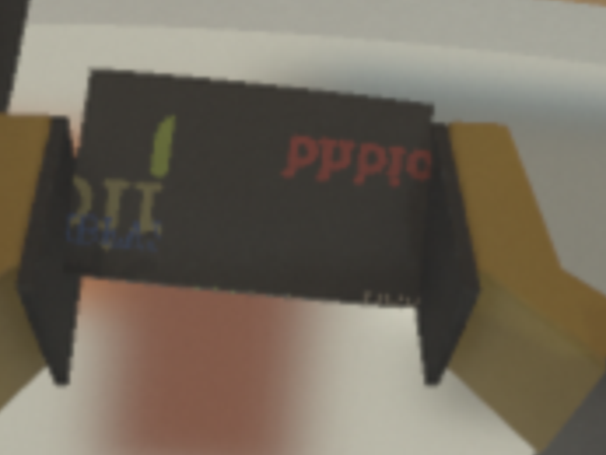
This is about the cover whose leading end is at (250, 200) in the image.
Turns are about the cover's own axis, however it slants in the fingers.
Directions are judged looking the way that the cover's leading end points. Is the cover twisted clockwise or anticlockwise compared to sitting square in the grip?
Clockwise
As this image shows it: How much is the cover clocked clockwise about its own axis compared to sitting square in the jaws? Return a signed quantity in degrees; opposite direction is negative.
5.1
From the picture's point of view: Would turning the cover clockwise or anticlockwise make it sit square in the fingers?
Anticlockwise
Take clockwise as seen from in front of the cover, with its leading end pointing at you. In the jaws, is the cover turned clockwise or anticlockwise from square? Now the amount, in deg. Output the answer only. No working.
Anticlockwise, 5.1°
